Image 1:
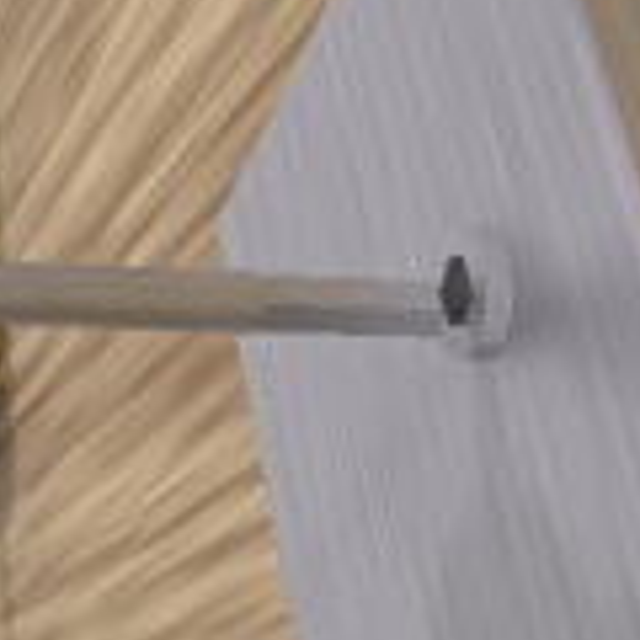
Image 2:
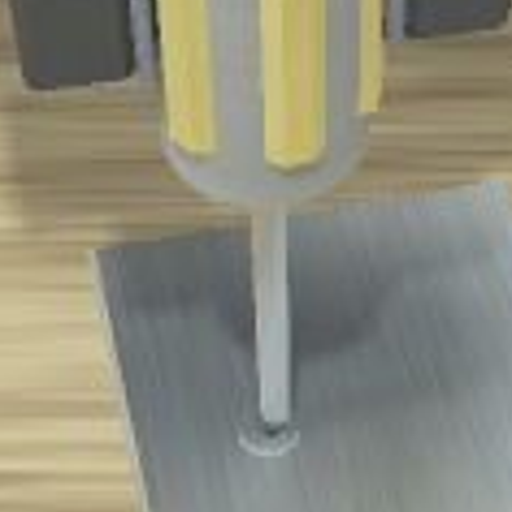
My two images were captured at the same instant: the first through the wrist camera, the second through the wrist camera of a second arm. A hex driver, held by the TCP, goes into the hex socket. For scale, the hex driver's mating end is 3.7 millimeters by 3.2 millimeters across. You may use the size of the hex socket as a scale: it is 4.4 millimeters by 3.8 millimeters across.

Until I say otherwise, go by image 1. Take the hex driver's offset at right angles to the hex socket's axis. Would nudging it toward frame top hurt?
No
